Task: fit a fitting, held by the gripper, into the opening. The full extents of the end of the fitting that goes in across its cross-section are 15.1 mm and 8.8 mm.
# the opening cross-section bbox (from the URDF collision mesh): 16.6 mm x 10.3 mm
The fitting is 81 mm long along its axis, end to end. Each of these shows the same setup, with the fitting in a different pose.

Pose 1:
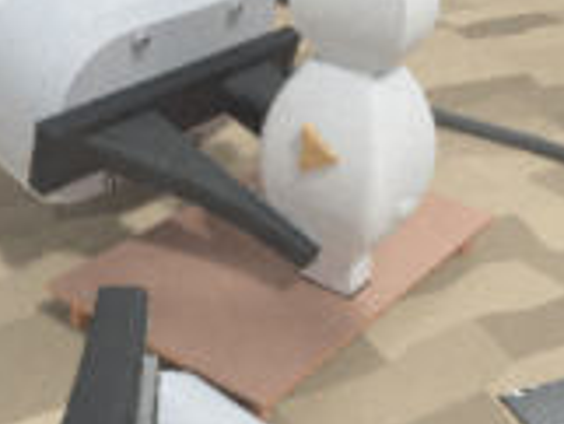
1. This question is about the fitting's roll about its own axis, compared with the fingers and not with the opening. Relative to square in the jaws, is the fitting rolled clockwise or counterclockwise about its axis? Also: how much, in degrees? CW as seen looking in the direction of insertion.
0°
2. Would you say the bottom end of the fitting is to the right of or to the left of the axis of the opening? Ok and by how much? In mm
0 mm
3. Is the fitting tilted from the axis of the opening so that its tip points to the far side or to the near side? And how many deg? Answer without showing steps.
0°

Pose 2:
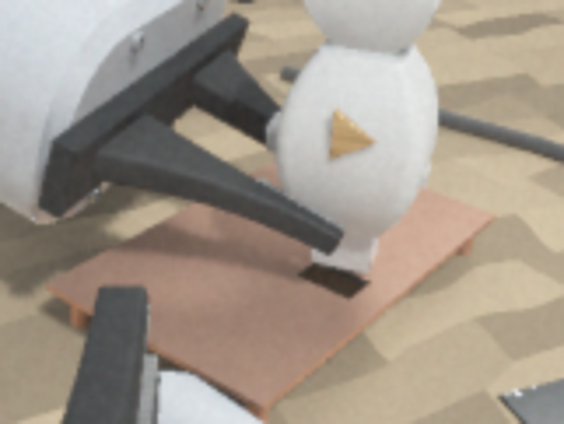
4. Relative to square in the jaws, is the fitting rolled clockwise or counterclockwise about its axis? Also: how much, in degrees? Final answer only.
Counterclockwise, 4°
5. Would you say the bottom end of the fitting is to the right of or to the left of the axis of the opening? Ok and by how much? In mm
Right, 2 mm
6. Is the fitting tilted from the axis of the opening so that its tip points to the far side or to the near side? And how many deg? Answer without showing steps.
0°

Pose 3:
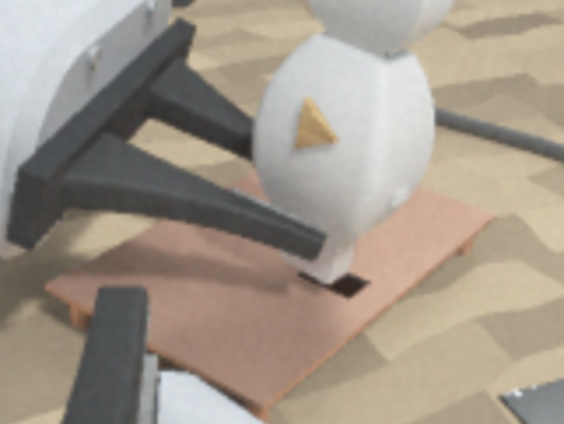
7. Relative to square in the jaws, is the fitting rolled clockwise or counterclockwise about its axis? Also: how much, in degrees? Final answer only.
Clockwise, 24°
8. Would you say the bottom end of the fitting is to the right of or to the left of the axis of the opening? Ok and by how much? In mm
Left, 5 mm
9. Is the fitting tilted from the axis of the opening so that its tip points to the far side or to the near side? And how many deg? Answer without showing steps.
Near side, 2°

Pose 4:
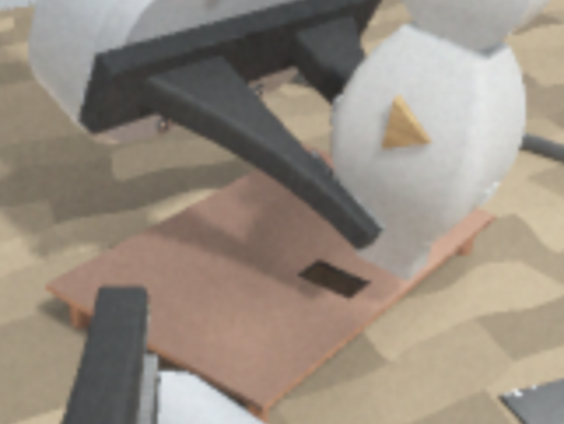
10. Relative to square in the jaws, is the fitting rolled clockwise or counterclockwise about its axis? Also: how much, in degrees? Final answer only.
Counterclockwise, 7°
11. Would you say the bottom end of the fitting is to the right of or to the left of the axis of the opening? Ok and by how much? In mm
Right, 13 mm
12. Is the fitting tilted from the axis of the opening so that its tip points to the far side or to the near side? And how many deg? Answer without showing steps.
Far side, 3°

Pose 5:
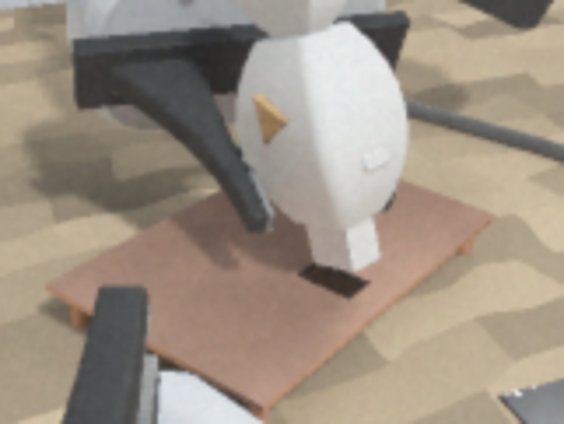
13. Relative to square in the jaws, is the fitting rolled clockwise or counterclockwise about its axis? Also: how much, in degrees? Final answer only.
Counterclockwise, 15°
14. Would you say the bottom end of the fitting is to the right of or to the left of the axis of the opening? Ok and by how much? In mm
Right, 3 mm
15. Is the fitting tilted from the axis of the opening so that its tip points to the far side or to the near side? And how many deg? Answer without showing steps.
Near side, 11°

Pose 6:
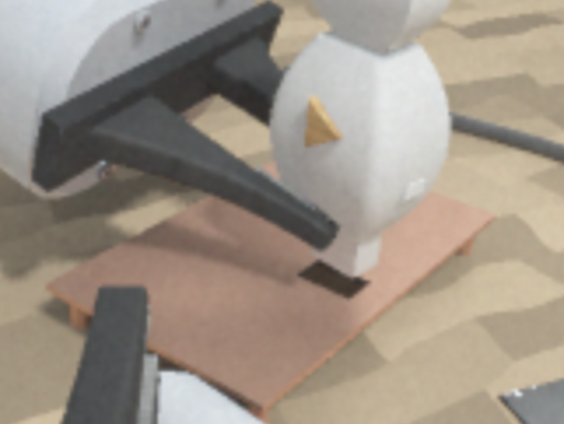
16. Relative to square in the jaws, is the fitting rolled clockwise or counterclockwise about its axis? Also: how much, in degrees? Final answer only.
Clockwise, 15°
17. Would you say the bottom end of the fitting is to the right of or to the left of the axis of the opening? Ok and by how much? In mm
Right, 2 mm
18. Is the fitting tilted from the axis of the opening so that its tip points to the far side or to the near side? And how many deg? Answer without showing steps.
Far side, 1°

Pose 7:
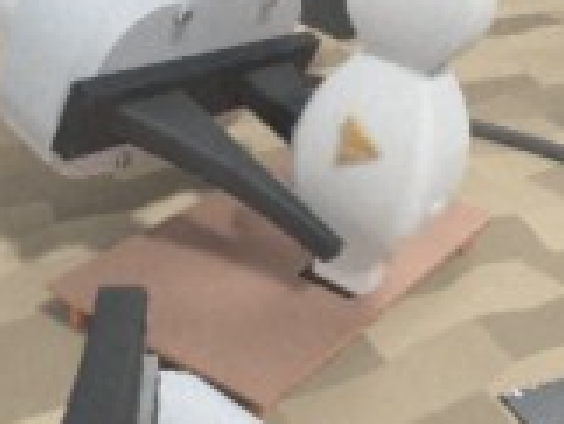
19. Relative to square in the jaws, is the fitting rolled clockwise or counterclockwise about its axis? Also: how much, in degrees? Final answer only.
0°
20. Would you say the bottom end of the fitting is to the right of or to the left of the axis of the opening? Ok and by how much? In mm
Right, 3 mm
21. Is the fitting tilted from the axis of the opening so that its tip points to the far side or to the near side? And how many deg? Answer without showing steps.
Near side, 4°

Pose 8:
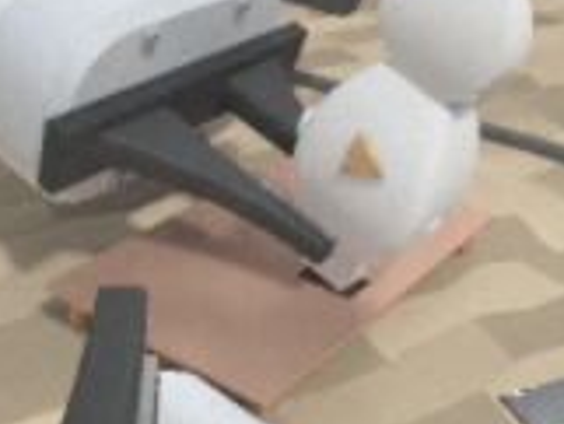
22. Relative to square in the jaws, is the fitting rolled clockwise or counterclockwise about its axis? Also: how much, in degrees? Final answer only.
Clockwise, 1°
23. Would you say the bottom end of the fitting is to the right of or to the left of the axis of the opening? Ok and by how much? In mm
Left, 2 mm
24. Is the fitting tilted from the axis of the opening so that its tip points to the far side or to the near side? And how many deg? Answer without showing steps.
Far side, 7°
